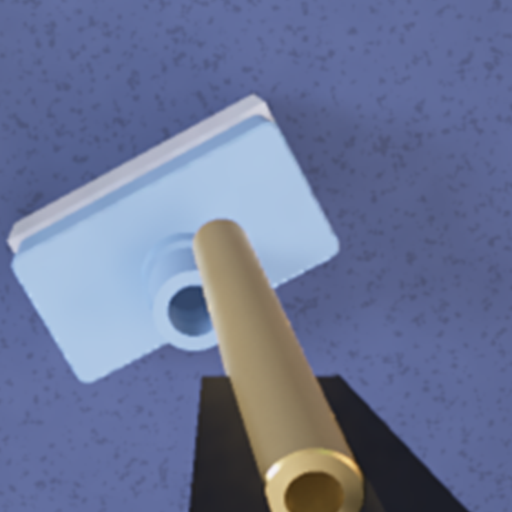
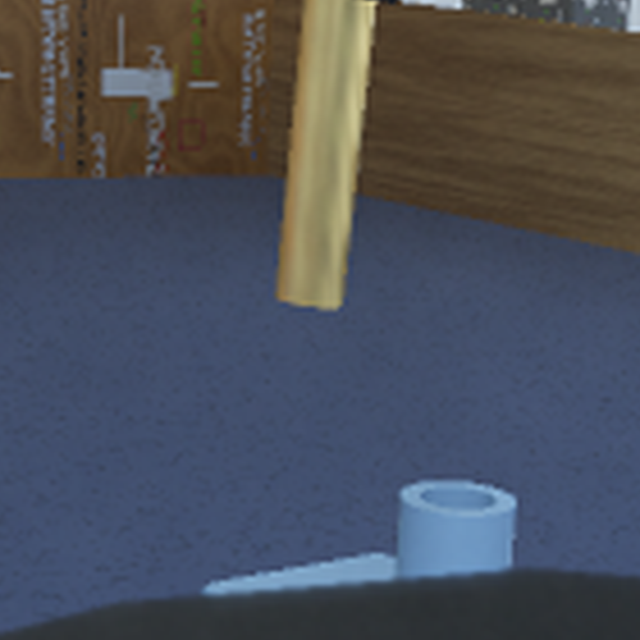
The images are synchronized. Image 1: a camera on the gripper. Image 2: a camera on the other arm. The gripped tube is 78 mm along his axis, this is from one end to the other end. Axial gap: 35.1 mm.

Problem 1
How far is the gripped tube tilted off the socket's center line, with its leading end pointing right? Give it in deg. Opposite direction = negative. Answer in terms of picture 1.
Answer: 1
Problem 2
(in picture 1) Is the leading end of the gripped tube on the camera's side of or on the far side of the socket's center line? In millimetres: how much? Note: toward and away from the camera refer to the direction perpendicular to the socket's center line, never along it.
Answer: Camera's side, 26.9 mm
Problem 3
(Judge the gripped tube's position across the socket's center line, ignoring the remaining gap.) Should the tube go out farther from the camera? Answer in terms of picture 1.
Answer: Yes
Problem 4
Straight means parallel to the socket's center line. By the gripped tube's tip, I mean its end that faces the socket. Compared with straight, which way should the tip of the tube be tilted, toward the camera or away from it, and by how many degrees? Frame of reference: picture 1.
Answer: Away from the camera, 3°
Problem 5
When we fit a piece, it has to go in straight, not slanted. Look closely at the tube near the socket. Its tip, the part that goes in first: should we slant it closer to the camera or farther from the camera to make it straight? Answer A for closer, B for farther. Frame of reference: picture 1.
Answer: B
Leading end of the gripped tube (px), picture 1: (220, 244)
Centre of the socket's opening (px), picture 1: (194, 310)
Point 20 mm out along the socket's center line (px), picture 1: (203, 344)
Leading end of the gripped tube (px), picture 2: (309, 300)
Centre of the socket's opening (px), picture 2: (458, 498)
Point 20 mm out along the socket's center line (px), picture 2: (467, 393)
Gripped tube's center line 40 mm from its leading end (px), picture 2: (333, 65)
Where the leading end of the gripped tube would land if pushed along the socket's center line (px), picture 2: (299, 492)
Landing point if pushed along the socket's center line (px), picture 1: (201, 201)
